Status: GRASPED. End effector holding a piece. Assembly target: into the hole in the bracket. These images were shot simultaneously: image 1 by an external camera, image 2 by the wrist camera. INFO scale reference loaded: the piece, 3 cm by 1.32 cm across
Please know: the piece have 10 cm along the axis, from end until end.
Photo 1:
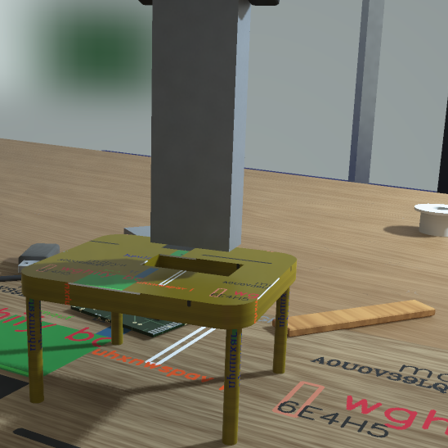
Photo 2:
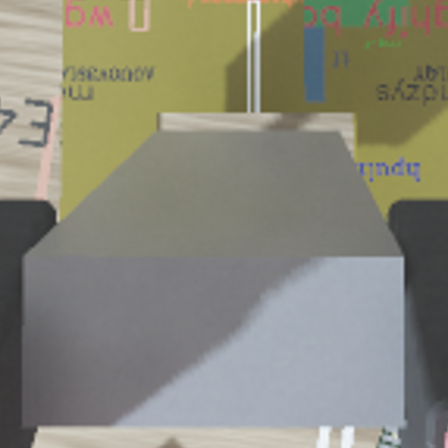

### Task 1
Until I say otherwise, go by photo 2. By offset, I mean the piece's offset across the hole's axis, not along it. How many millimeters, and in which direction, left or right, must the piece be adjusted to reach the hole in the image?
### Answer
1 mm, right
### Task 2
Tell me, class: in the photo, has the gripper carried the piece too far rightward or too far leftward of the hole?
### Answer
It has carried it too far leftward.
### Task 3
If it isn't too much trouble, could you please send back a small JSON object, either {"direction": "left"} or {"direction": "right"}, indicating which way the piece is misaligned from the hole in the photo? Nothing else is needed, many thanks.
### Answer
{"direction": "left"}
